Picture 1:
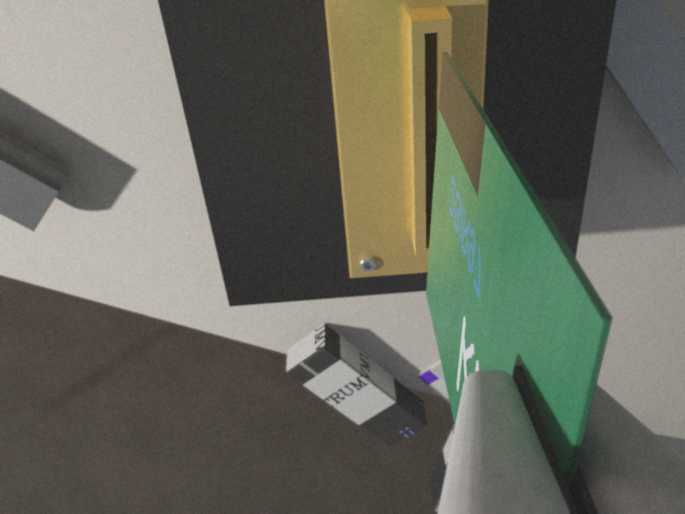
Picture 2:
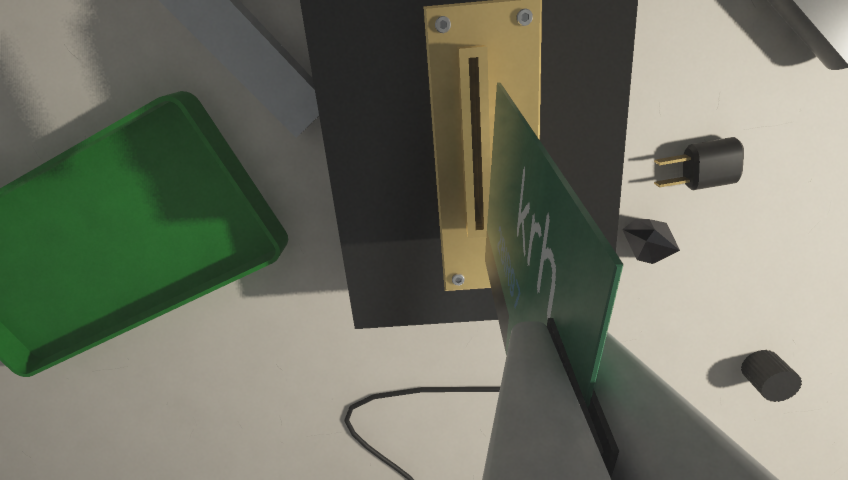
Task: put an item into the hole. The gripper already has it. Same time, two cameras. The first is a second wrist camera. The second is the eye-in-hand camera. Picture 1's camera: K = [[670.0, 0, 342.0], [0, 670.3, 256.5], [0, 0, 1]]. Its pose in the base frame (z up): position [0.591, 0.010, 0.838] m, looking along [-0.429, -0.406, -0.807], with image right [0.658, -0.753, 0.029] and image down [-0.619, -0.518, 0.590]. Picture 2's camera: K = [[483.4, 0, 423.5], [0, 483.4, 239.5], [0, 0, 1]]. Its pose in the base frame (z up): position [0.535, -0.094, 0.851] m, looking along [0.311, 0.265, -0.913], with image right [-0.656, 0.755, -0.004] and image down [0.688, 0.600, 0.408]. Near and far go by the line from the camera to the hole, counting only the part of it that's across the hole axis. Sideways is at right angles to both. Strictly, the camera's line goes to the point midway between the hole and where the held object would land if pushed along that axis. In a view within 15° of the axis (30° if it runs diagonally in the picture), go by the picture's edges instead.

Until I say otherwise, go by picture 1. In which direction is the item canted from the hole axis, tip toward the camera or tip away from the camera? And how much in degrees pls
away, 6.0°

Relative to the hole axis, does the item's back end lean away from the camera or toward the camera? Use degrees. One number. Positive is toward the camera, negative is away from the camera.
+6.0

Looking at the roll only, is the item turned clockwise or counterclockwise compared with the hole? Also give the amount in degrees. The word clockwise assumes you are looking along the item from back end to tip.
clockwise, 4.3°

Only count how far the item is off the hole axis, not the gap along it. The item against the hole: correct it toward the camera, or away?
away

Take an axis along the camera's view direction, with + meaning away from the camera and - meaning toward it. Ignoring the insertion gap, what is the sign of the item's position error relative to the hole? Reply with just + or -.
-
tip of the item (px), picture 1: (435, 184)
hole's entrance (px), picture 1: (431, 151)
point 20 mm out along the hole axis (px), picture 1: (444, 195)
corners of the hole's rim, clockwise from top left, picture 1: (424, 33), (438, 32), (437, 247), (426, 248)
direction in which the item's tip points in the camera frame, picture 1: [-0.01, -0.50, 0.86]
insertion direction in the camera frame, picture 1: [-0.03, -0.59, 0.81]
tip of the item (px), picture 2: (491, 179)
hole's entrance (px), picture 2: (476, 150)
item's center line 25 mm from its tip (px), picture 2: (505, 220)
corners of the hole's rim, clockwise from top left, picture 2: (468, 57), (478, 57), (484, 229), (475, 230)
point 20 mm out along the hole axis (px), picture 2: (483, 166)
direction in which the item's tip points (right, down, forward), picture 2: [-0.01, -0.50, 0.86]
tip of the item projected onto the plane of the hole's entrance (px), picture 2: (483, 160)
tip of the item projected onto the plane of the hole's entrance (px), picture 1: (422, 138)
